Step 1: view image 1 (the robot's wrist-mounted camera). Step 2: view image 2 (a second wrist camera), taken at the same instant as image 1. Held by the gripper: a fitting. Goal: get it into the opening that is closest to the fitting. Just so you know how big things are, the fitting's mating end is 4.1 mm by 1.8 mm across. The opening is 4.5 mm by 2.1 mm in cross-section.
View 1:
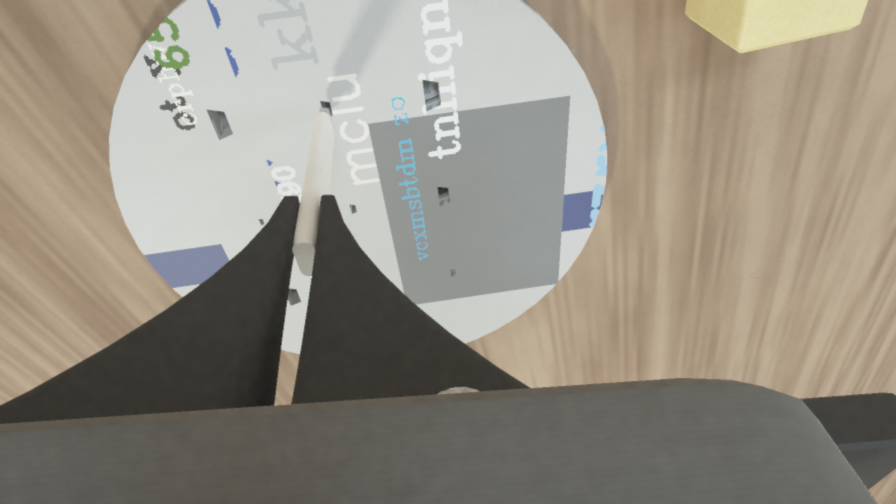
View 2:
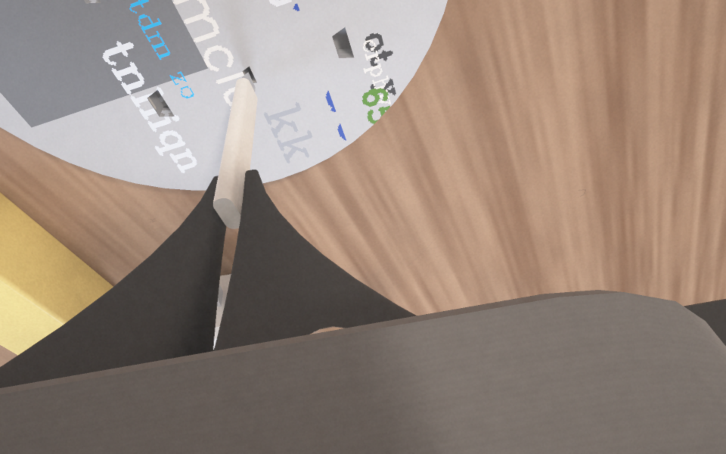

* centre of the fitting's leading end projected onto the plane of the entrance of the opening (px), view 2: (249, 75)
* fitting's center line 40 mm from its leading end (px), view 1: (311, 224)
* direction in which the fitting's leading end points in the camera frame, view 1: [-0.12, -0.65, 0.75]
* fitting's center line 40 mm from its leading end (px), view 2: (233, 181)
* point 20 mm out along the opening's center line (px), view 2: (243, 116)
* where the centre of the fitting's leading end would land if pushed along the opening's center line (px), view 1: (327, 109)
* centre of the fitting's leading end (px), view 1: (326, 114)
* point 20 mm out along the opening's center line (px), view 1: (320, 155)
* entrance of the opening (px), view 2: (249, 75)
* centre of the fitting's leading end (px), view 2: (248, 80)
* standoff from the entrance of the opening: 0.0027 m
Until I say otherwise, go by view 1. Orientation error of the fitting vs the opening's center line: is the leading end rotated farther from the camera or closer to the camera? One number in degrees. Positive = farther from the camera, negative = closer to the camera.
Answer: 0
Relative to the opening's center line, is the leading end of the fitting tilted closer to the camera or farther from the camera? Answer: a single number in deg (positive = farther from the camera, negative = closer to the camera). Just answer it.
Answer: 0
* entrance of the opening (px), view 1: (326, 109)
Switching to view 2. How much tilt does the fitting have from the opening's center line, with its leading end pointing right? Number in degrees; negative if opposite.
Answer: 0
